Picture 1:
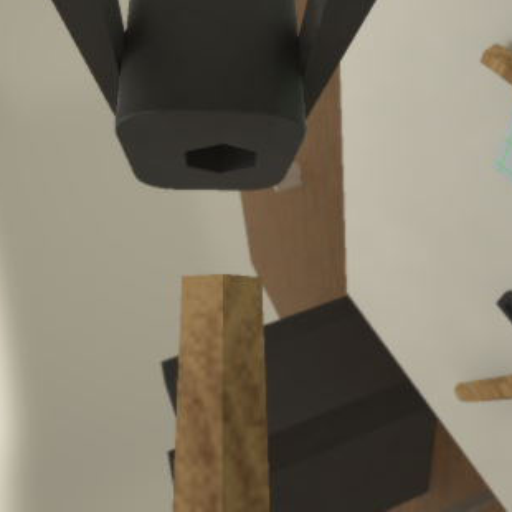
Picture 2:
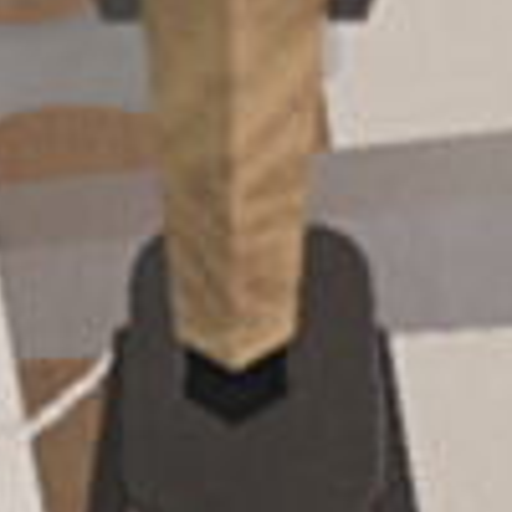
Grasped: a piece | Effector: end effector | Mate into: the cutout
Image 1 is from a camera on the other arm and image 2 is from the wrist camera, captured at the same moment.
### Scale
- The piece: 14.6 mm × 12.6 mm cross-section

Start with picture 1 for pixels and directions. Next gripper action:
It's lined up and straight, so slide it straight in.
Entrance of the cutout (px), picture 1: (221, 160)
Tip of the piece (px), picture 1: (221, 279)
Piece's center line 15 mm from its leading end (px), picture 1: (220, 383)
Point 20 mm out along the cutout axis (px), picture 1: (221, 272)
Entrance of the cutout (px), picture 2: (234, 363)
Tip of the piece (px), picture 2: (234, 303)
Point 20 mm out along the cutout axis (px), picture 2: (234, 306)
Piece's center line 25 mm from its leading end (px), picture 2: (234, 211)
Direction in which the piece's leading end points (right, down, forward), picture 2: [0.02, 0.54, 0.84]
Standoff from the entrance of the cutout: 21 mm
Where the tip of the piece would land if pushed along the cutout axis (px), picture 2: (234, 363)
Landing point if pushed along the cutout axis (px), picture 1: (221, 160)
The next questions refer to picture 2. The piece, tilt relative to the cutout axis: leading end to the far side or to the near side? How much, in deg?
0°
